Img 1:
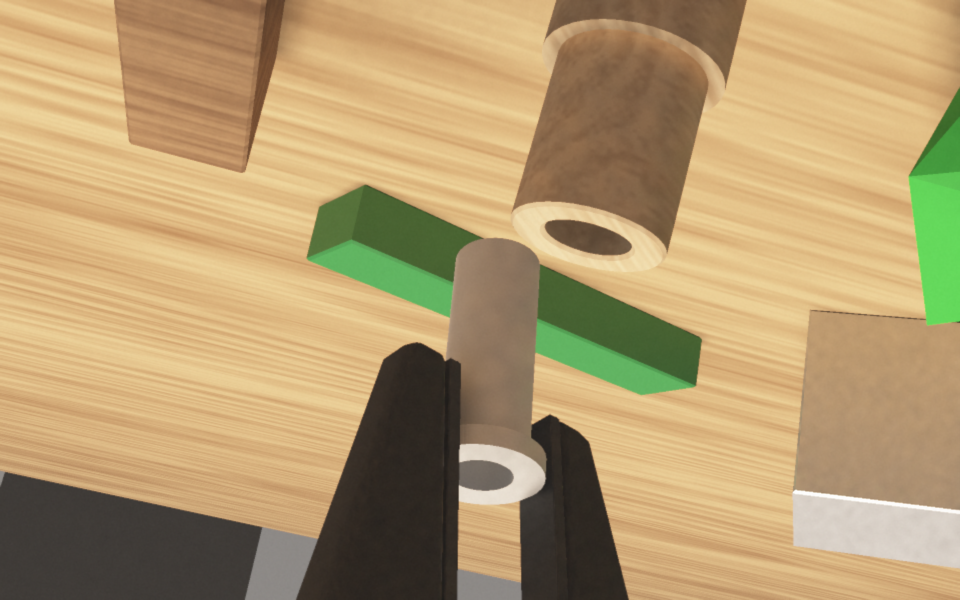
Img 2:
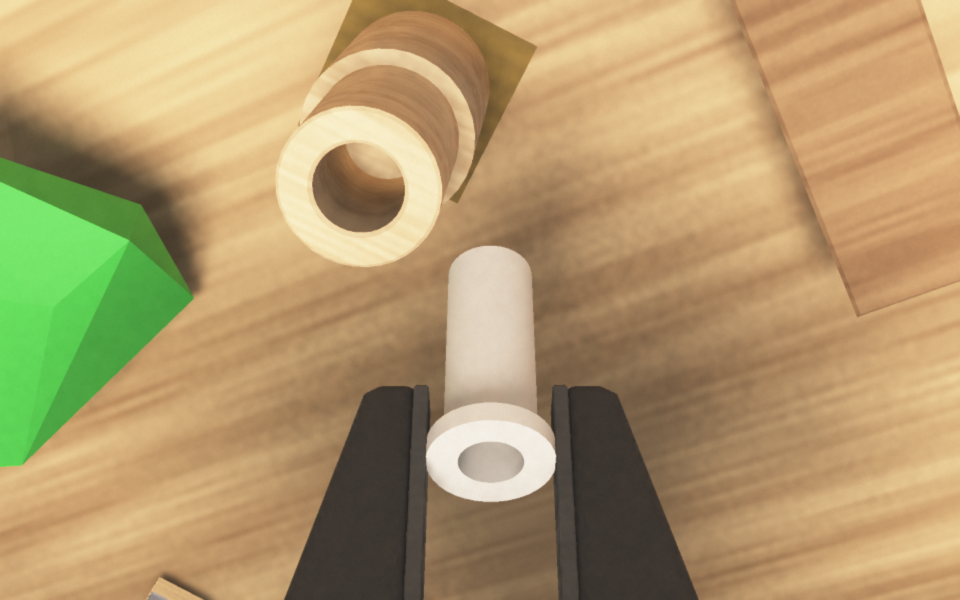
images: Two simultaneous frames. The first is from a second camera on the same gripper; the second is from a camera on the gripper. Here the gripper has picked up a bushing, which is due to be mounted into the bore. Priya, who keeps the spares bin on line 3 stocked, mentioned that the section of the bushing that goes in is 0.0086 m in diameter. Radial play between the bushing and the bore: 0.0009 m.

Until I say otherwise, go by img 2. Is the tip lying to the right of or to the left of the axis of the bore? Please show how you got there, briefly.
Tip at [490, 276], bore at [357, 189]
Gap along the axis ≈ 10.3 mm
Pushed straight in, it lands at [495, 243]
Its miss has a component of 148.0 px to the right
Scale that way ≈ 9.03 px/mm
Offset = 148.0 / 9.03 = 16.4 mm
Answer: right
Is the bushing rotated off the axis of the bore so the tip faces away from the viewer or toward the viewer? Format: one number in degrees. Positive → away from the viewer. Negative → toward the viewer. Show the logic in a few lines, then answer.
Tip at [490, 276]
20 mm back along its center line: [490, 426]
If it were straight, that would be at [475, 359]
The difference has a component of 65.2 px away from the viewer
At about 9.98 px/mm, that's 65.2 / 9.98 = 6.5 mm
Its rear end leans asin(6.5 / 20) = 19° that way, so its tip points toward the viewer
Answer: -19
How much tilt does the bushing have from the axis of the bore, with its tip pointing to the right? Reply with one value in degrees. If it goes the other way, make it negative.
-10
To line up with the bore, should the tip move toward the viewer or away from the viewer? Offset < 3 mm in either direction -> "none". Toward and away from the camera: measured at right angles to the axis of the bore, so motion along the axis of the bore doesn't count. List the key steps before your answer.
Img 2: tip at [490, 276], bore at [357, 189]
Img 1: tip at [497, 264], bore at [587, 240]
Let g be the gap along the axis, d the offset away from img 2's camera, and s the offset to the right in img 2
s ≈ 16.4 mm
In img 2 it looks 1.1 mm out along the axis: 0.34 g + 0.92 d - 0.17 s = 1.1
In img 1 it looks 4.6 mm out along the axis: 0.94 g - 0.18 d - 0.3 s = 4.6
Solving: g = 10.2 mm, d = 0.5 mm
Answer: none
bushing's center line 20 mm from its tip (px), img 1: [484, 435]
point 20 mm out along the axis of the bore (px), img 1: [543, 404]
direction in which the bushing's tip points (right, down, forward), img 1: [0.07, -0.81, 0.58]
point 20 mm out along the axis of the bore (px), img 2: [322, 252]
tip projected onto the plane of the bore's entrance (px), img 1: [523, 174]
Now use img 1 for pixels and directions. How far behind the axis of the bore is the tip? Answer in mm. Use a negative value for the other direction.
-13.9
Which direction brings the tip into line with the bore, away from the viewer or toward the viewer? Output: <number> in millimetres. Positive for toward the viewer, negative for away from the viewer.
-13.9
